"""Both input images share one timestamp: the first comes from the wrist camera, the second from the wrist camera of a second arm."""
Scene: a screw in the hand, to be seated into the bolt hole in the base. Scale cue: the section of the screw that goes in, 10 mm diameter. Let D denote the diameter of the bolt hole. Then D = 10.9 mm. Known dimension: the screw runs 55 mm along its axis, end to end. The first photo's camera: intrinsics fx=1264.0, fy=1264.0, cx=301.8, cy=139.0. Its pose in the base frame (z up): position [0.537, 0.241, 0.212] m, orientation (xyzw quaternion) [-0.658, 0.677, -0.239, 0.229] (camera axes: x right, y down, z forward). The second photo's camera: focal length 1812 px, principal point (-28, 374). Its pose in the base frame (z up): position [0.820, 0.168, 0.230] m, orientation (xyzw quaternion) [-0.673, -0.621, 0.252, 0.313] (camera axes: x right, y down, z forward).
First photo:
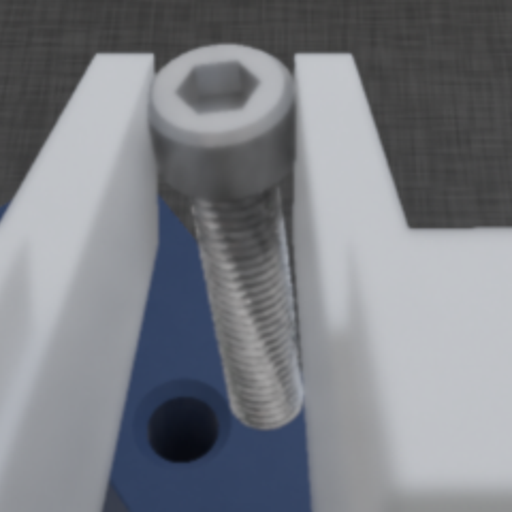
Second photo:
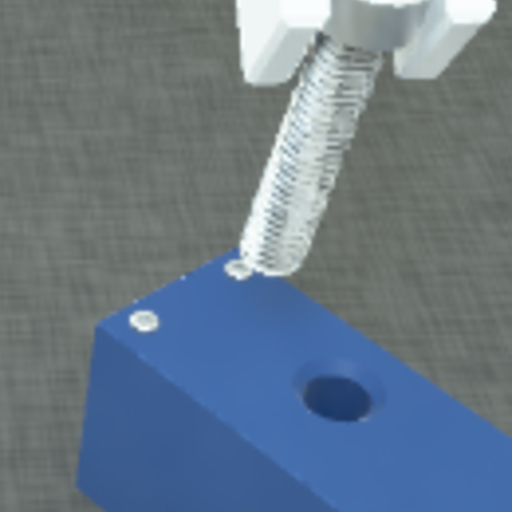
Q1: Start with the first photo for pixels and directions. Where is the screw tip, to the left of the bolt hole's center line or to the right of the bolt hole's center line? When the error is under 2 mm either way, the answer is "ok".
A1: Right

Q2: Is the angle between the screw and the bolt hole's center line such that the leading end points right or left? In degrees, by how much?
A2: Right, 3°

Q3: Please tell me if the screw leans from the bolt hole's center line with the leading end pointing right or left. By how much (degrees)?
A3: Right, 3°

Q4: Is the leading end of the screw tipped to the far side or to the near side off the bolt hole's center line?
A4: Near side

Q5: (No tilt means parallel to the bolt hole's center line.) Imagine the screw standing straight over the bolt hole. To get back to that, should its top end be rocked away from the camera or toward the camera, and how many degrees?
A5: Toward the camera, 8 degrees.

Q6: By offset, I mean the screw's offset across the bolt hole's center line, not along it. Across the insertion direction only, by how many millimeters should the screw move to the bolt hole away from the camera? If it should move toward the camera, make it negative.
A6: +8.7 mm

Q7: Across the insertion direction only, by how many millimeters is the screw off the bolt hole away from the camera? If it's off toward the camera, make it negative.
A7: -8.7 mm
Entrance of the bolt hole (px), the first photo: (182, 423)
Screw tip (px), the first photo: (267, 399)
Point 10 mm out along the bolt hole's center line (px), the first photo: (177, 391)
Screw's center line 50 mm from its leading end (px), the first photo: (223, 122)
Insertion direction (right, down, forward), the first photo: [0.00, 0.62, 0.78]
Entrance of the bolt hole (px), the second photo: (339, 389)
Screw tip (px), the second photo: (270, 254)
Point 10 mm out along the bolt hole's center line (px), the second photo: (351, 341)
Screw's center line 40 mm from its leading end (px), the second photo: (347, 49)
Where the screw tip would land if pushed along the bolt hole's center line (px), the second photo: (248, 360)
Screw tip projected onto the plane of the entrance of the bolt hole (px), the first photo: (269, 468)
